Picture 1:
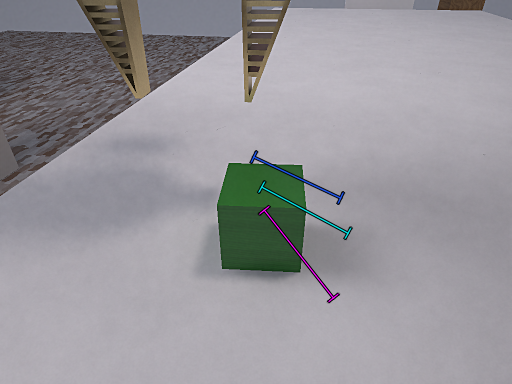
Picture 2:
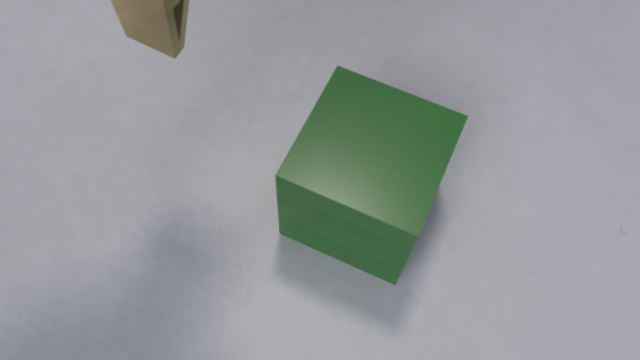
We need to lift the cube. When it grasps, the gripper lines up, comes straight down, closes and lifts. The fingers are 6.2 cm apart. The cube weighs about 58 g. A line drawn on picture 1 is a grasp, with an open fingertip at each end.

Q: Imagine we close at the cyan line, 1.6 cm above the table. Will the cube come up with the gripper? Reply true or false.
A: false
